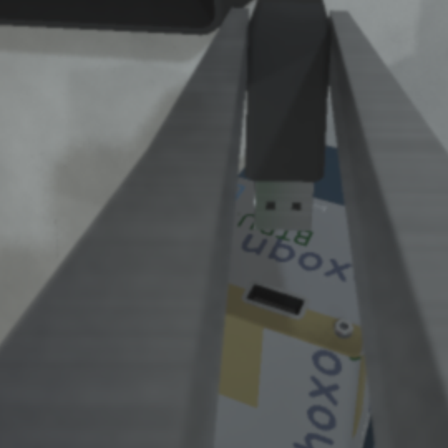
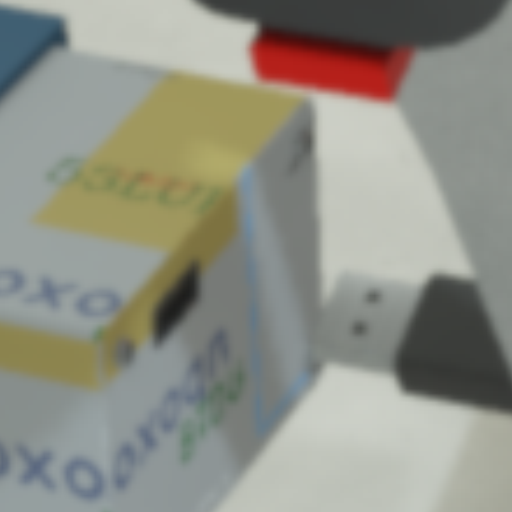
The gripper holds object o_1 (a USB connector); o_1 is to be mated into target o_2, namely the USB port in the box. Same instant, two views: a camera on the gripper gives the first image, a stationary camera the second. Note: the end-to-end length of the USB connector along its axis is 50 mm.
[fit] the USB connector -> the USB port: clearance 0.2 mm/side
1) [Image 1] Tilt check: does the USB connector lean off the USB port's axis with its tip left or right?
right
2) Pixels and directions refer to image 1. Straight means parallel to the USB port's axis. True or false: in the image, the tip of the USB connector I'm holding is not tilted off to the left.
True
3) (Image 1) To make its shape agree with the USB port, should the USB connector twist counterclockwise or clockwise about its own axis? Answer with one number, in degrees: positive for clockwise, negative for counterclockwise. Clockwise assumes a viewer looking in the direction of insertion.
20
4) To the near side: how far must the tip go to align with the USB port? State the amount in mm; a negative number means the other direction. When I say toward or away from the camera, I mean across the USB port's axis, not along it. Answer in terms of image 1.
-4.5
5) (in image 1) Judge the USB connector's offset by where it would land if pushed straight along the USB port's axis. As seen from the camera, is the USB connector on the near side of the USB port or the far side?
near
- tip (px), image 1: (282, 223)
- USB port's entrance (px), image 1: (275, 299)
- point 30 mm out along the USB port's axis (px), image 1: (285, 178)
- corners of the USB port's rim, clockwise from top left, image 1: (254, 283), (305, 300), (298, 316), (245, 298)
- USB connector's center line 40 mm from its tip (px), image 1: (289, 43)
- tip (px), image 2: (327, 315)
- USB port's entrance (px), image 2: (176, 303)
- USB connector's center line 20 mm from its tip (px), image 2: (474, 343)
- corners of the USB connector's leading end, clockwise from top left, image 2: (340, 268), (345, 290), (314, 362), (308, 341)
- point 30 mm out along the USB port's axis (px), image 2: (387, 349)
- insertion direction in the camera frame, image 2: [-0.92, -0.19, 0.35]
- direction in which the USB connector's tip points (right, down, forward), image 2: [-0.93, -0.17, 0.32]
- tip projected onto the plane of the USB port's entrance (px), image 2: (169, 281)
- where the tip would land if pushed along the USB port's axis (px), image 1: (275, 315)
